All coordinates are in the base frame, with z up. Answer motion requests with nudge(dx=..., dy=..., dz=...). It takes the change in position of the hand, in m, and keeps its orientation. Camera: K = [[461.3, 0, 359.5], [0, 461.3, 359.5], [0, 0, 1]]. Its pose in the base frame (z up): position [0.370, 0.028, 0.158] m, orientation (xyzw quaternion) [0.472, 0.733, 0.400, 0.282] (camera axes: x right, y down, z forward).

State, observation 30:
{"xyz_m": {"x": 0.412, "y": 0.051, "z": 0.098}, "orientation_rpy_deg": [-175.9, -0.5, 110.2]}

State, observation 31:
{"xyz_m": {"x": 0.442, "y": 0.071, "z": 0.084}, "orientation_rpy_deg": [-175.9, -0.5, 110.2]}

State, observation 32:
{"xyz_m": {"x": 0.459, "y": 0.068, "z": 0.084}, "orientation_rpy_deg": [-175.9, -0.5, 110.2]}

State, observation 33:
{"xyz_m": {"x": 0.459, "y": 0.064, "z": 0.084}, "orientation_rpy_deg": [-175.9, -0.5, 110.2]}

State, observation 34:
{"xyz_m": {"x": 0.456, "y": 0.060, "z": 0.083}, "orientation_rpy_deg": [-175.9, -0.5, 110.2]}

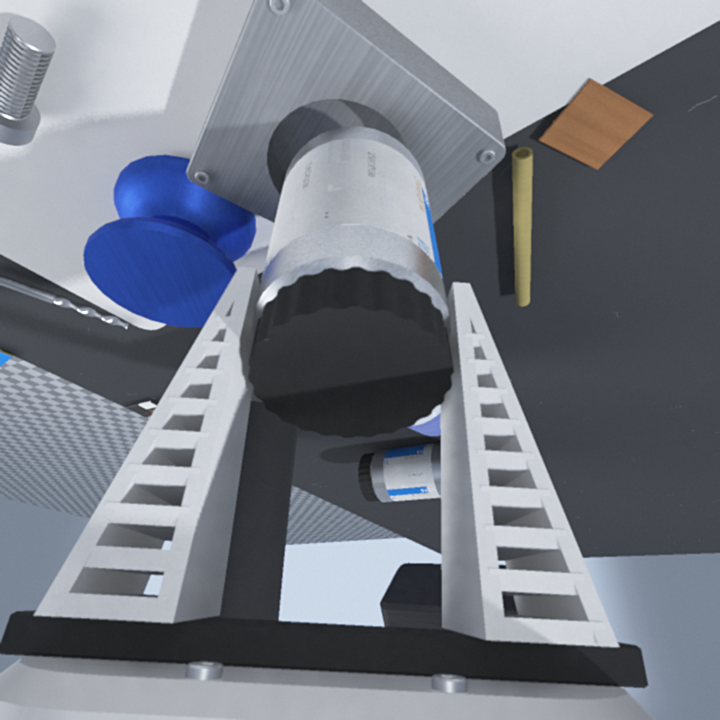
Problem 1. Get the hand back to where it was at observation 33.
nudge(dx=0.003, dy=0.004, dz=0.001)
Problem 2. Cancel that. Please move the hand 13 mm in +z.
nudge(dx=0.000, dy=0.000, dz=0.013)
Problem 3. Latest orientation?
[-175.9, -0.5, 110.2]
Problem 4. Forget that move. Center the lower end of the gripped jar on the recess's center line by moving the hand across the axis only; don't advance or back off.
nudge(dx=0.000, dy=-0.006, dz=0.000)
